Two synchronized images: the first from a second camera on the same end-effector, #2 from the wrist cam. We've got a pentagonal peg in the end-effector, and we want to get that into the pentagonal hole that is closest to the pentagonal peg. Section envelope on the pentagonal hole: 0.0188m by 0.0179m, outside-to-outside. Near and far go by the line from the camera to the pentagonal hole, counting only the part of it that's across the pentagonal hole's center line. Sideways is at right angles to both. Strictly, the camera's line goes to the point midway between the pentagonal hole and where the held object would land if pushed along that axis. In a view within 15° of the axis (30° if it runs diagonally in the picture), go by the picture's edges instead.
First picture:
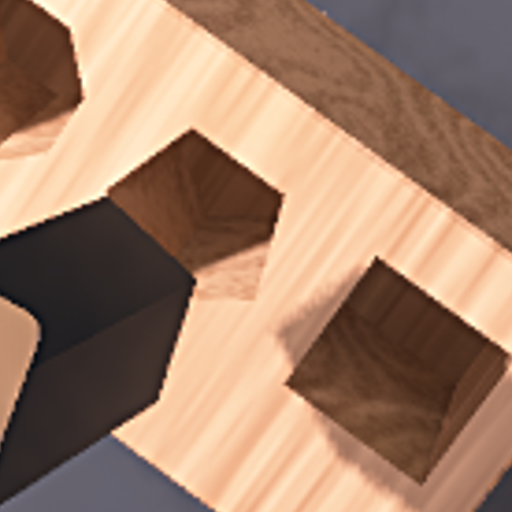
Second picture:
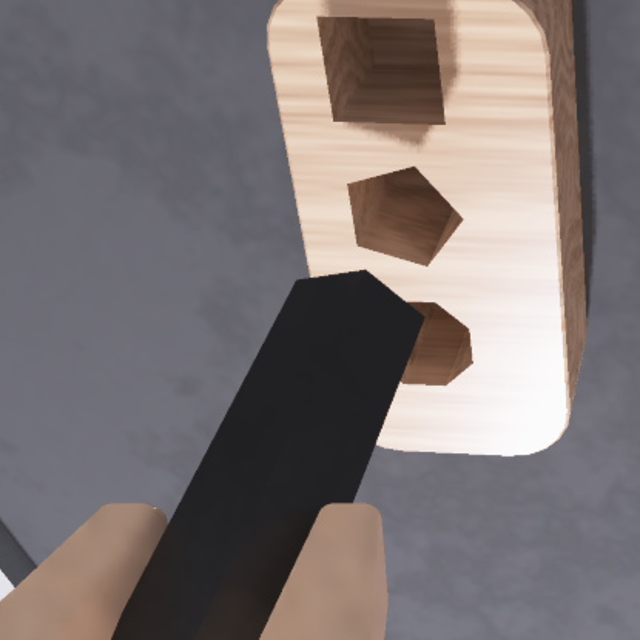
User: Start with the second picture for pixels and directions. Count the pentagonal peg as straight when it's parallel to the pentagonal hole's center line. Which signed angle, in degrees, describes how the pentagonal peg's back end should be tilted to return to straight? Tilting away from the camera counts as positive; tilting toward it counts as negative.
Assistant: -13°

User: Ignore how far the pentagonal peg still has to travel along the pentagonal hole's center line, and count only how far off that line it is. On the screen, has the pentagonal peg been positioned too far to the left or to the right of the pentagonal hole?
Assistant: It has been positioned too far to the right.

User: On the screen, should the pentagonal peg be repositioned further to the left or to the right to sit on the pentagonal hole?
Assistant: It should be repositioned further to the left.
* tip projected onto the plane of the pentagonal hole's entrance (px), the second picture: [402, 226]
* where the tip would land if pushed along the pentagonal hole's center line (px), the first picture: [181, 210]

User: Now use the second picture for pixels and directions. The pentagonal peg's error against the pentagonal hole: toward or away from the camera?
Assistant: Away

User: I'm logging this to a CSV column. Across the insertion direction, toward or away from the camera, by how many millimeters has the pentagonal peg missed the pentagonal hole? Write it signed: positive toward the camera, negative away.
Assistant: -2
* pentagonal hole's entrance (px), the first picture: [195, 221]
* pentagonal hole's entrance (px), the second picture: [402, 217]
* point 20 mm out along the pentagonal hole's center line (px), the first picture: [123, 313]
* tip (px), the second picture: [359, 311]
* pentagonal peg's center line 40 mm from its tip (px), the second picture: [231, 594]
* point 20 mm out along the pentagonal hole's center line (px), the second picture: [360, 295]
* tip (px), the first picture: [103, 305]

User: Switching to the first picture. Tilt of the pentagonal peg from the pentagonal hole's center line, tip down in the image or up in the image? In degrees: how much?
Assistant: down, 11 degrees
